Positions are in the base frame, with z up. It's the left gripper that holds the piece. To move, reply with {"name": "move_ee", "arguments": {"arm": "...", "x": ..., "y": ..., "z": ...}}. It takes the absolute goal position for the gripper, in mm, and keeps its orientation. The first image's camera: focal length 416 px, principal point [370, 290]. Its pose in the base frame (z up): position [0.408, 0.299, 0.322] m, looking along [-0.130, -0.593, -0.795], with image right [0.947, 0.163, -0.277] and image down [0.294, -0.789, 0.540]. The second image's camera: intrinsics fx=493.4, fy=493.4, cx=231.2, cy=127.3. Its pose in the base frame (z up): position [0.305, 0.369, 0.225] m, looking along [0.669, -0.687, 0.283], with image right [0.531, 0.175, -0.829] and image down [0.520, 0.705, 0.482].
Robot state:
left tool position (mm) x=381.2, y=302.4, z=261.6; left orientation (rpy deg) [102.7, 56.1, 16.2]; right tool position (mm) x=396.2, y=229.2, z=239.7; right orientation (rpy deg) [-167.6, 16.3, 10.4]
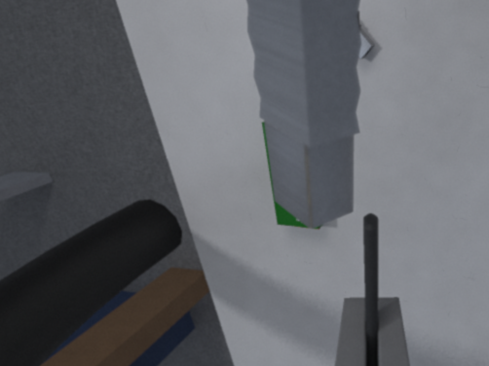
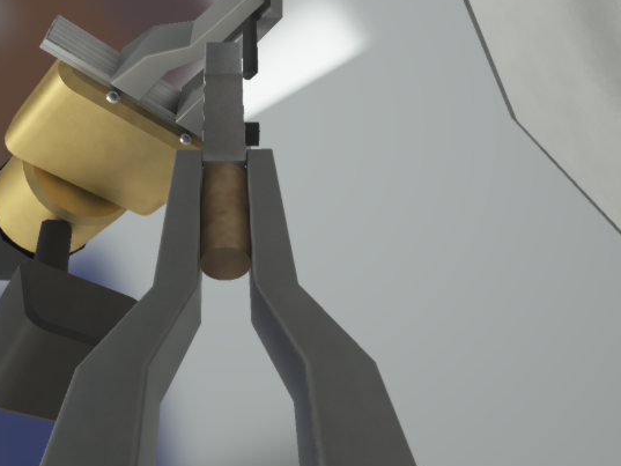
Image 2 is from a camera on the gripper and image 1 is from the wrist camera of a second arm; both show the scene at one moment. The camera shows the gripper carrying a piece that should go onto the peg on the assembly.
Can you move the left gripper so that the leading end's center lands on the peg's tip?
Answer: {"name": "move_ee", "arguments": {"arm": "left", "x": 391.4, "y": 301.7, "z": 258.6}}
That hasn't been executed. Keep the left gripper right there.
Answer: {"name": "move_ee", "arguments": {"arm": "left", "x": 381.2, "y": 302.4, "z": 261.6}}
